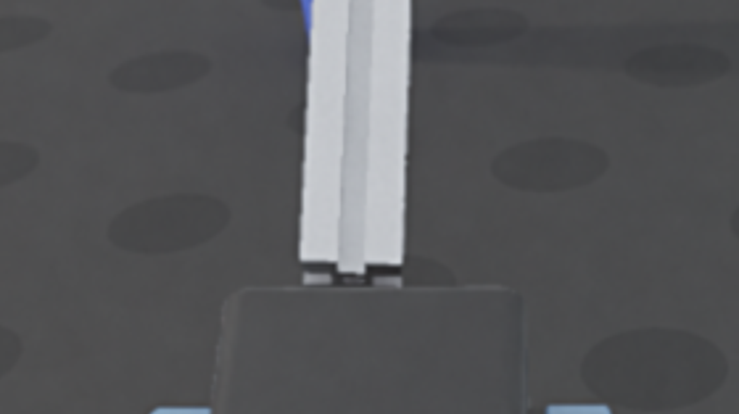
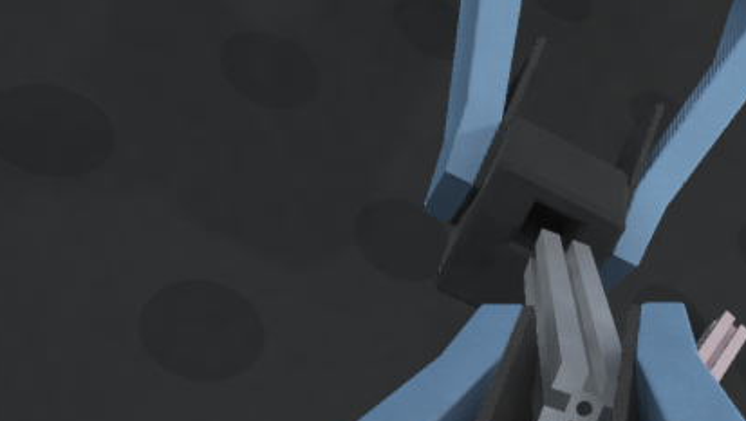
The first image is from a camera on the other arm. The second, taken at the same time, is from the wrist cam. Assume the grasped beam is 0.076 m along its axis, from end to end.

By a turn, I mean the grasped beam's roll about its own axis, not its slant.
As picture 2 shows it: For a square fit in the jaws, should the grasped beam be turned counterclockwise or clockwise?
counterclockwise
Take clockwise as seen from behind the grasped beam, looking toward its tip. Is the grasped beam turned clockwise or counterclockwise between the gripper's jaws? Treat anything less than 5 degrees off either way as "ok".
clockwise
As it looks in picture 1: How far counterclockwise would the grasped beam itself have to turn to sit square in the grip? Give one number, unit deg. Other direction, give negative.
-24
